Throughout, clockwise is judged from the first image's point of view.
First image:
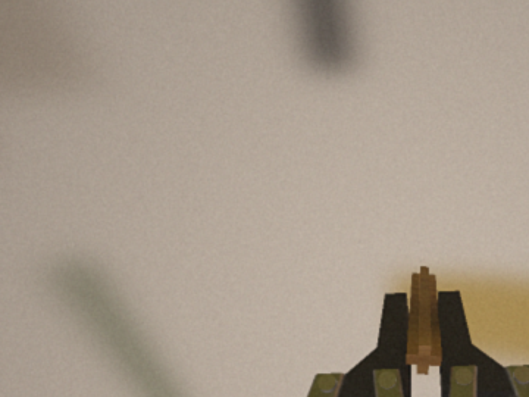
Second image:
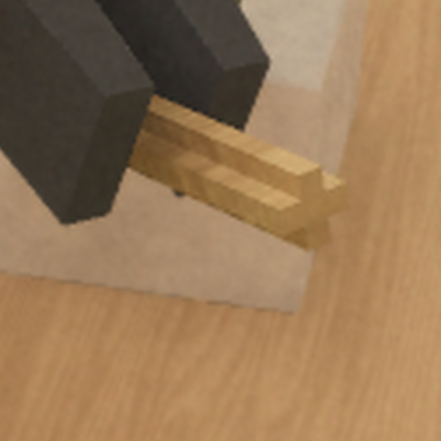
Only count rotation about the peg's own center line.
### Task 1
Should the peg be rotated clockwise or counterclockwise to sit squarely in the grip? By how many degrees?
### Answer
counterclockwise, 7 degrees
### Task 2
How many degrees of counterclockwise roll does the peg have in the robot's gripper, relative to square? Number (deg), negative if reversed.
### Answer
-7
